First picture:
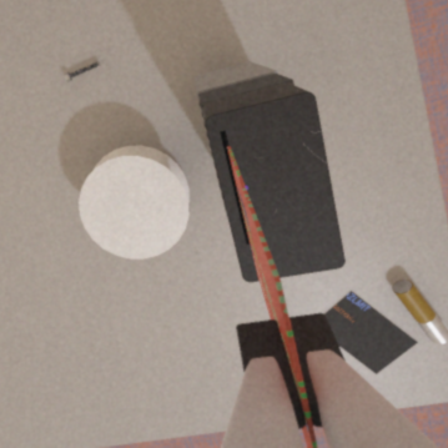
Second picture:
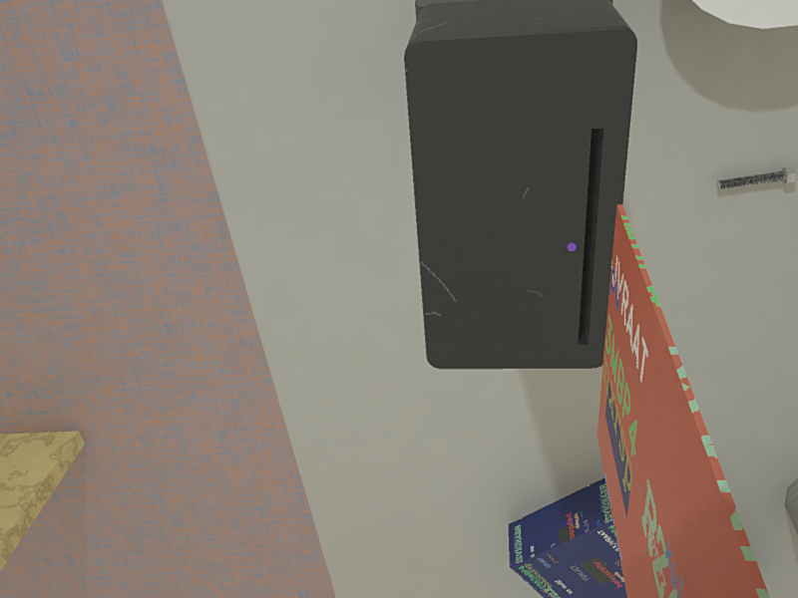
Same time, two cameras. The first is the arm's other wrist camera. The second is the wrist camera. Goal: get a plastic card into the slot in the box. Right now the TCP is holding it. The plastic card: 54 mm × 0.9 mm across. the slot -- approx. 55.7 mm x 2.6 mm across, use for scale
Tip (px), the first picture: (244, 214)
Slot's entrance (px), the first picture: (236, 189)
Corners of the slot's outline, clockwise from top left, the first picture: (219, 131), (225, 130), (252, 243), (246, 244)
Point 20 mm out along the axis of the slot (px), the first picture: (241, 206)
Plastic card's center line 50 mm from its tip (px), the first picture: (269, 294)
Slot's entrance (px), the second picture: (589, 246)
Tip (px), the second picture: (608, 330)
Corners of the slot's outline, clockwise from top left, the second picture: (591, 128), (604, 128), (588, 344), (577, 344)
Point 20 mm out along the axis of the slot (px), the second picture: (601, 291)
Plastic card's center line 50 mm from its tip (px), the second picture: (659, 533)
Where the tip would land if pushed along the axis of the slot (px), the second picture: (588, 254)
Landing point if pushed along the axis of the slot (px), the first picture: (235, 185)

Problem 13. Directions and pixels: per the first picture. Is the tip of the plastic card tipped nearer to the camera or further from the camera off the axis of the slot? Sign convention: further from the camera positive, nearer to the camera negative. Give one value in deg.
0

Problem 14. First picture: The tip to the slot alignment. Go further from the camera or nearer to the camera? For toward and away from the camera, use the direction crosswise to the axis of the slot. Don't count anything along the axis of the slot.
Further

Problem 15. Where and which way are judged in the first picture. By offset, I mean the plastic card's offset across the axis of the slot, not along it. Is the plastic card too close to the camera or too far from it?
Too close

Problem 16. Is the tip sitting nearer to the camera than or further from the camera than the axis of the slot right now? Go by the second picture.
Further

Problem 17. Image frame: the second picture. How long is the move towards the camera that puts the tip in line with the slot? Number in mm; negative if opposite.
+2.0
